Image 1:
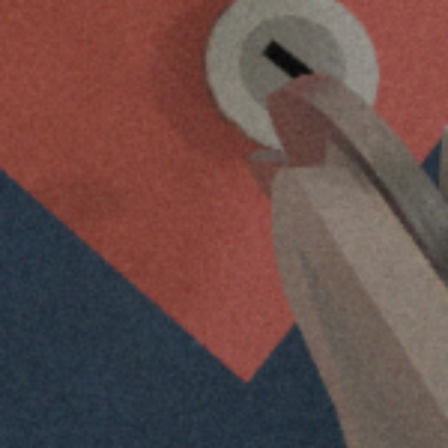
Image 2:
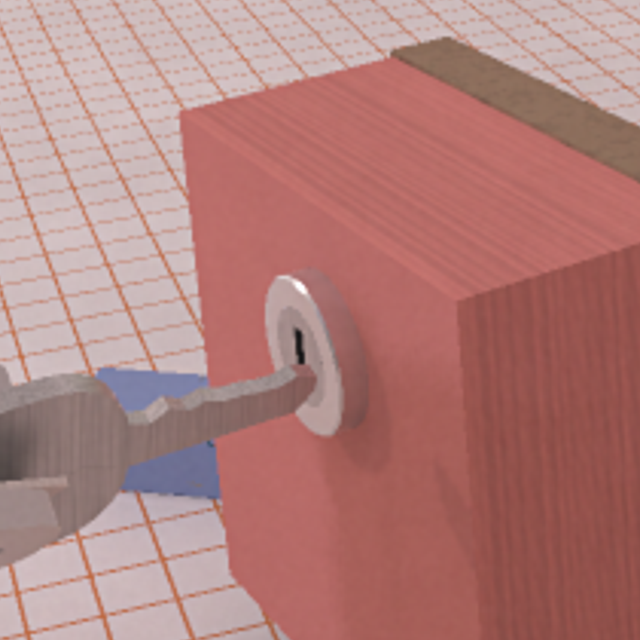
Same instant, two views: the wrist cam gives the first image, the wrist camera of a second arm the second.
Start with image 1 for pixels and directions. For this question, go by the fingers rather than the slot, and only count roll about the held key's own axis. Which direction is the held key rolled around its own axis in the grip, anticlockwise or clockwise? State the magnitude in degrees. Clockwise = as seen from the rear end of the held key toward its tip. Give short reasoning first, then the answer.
Across its tip, its midline runs from [260, 172] to [271, 189]
Square in the fingers, that would run from [264, 171] to [267, 190]
So it's rolled about 24° anticlockwise
Answer: Anticlockwise, 24 deg

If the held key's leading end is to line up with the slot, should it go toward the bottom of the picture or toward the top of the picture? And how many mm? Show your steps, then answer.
Tip at [265, 181], slot at [292, 66]
Gap along the axis ≈ 5.8 mm
Pushed straight in, it lands at [254, 178]
Its miss has a component of 112.3 px toward the bottom of the picture
Scale that way ≈ 7.37 px/mm
Offset = 112.3 / 7.37 = 15.2 mm
Answer: Up, 15.2 mm

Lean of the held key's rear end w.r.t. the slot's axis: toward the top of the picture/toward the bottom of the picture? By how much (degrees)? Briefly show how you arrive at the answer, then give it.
Tip at [265, 181]
50 mm back along its center line: [415, 213]
If it were straight, that would be at [415, 213]
The difference has a component of 0.0 px toward the top of the picture
At about 12.04 px/mm, that's 0.0 / 12.04 = 0.0 mm
Its rear end leans asin(0.0 / 50) = 0° that way
Answer: 0 deg

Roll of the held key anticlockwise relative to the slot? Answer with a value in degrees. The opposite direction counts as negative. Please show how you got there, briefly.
Across its tip, its midline runs from [260, 172] to [271, 189]
Matched to the slot, that would run from [257, 174] to [273, 187]
So it's rolled about 20° clockwise
Answer: -20
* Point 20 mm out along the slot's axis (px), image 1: [339, 58]
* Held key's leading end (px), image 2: [312, 377]
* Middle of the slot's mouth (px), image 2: [300, 356]
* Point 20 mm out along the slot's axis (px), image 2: [171, 397]
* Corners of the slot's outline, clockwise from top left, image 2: [293, 324], [302, 331], [308, 388], [299, 380]
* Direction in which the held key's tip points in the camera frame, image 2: [0.88, -0.21, 0.42]
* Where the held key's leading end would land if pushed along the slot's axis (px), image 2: [350, 364]
